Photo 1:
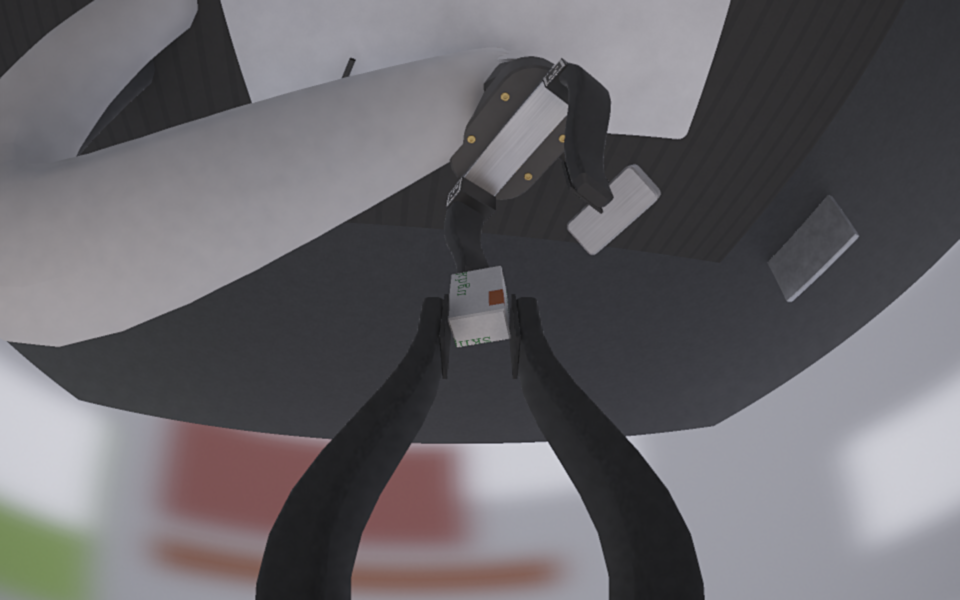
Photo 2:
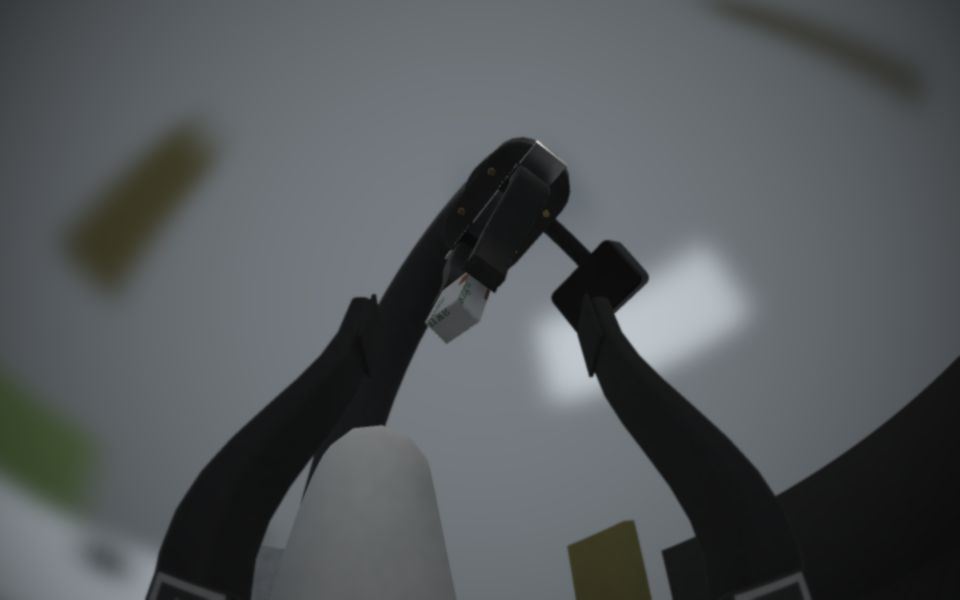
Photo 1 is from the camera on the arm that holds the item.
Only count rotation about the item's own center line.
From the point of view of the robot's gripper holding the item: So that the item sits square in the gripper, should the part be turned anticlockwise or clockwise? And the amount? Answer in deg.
11.9 deg clockwise
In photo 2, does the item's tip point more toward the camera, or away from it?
toward
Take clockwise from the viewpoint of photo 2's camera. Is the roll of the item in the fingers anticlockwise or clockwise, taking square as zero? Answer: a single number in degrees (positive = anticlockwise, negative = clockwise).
-11.9
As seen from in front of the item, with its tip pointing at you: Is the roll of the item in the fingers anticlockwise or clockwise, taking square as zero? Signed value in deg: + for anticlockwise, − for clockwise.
-11.9
